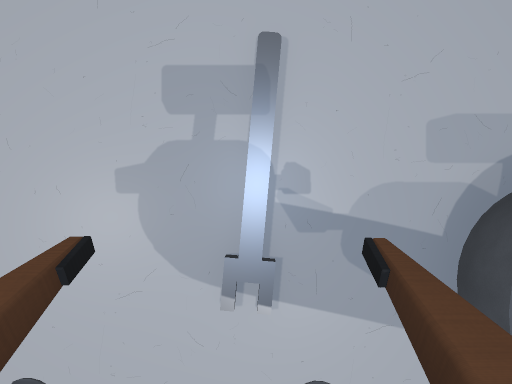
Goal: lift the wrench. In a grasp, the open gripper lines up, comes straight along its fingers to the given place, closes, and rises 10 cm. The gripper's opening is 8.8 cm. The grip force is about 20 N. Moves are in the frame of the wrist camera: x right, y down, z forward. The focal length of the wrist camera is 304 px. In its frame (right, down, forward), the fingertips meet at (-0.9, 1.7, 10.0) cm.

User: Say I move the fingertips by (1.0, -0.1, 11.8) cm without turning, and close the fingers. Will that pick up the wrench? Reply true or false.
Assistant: true

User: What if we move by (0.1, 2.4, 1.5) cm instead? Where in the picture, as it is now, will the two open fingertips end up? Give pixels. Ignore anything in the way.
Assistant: (117, 300) and (350, 302)

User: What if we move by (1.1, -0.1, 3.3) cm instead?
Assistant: (159, 227) and (362, 228)

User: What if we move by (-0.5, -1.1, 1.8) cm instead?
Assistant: (106, 208) and (334, 209)
